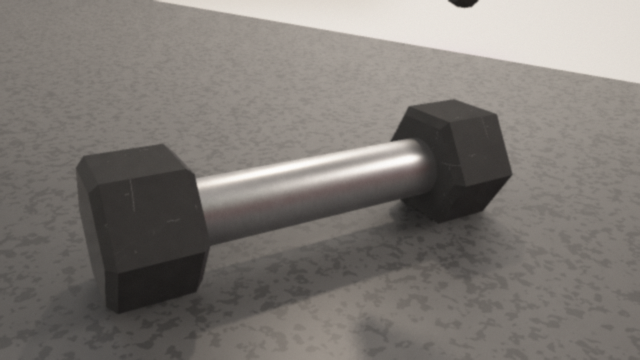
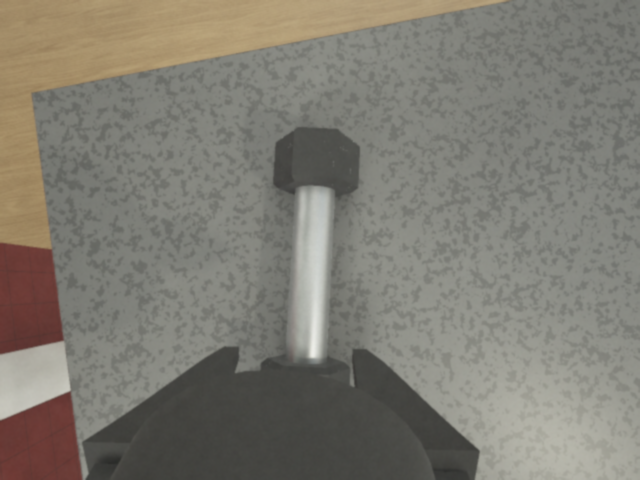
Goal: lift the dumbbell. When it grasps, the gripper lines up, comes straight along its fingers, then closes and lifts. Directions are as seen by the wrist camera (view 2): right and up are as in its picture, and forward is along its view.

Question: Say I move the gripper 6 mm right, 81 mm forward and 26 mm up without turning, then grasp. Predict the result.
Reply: It's held firmly, and lifts cleanly.

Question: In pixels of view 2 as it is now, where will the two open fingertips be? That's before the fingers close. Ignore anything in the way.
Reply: [275, 273] and [352, 275]

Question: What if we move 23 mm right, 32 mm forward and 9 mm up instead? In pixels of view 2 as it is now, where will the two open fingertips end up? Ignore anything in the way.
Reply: [297, 315] and [393, 317]

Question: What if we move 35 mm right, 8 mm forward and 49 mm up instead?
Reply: [323, 235] and [431, 237]

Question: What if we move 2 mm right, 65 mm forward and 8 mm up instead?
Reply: [264, 307] and [346, 309]
